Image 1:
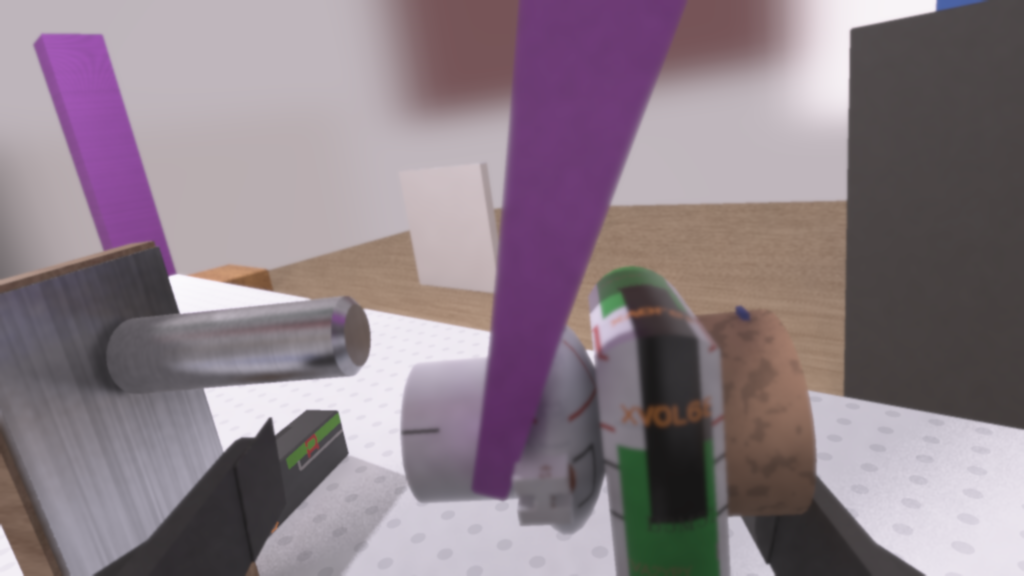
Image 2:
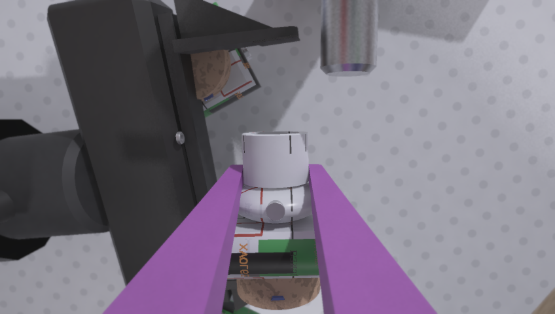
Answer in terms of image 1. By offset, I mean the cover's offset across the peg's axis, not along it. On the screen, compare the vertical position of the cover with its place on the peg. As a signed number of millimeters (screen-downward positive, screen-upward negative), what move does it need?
-20 mm

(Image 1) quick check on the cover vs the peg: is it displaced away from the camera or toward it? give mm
toward the camera, 18 mm

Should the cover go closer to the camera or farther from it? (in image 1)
Farther
